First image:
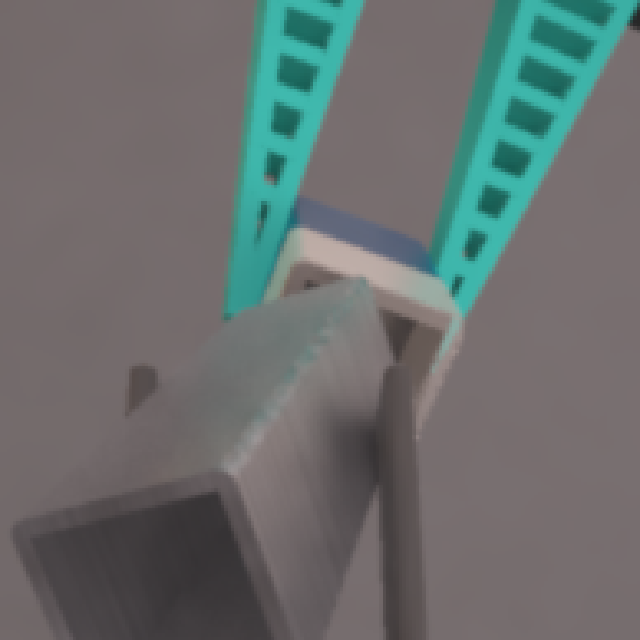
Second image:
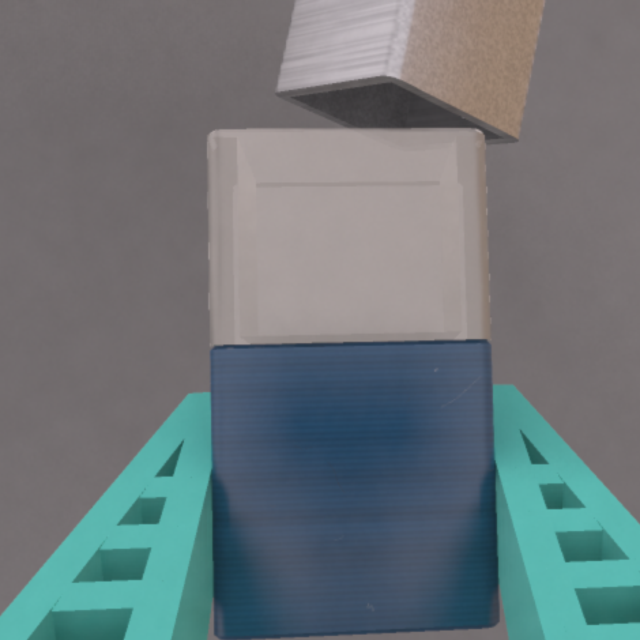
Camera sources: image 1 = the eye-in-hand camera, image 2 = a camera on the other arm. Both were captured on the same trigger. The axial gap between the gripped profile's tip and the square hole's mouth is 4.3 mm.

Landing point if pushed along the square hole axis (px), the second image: (397, 156)
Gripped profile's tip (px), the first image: (321, 358)
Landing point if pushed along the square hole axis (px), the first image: (319, 348)
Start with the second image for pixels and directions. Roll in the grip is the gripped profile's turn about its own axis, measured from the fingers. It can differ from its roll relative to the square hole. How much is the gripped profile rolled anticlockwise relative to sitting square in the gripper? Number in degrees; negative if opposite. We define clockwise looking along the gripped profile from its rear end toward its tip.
19.1
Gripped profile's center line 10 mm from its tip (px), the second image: (414, 30)
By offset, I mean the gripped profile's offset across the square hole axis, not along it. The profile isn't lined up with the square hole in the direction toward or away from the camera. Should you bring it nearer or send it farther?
Farther
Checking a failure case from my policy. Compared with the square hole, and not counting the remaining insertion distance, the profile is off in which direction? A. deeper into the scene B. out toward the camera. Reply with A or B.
B
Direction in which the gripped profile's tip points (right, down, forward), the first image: [0.21, -0.34, 0.92]
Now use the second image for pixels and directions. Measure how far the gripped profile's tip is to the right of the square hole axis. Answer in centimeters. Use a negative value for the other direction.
0.54
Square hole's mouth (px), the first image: (349, 372)
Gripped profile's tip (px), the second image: (396, 117)
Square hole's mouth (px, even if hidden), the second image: (348, 160)
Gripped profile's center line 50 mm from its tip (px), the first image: (240, 482)
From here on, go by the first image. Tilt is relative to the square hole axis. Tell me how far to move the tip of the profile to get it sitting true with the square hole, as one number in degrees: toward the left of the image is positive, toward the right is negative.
11.1°
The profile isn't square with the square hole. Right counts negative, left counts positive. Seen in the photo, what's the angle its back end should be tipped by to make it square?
-11.1°
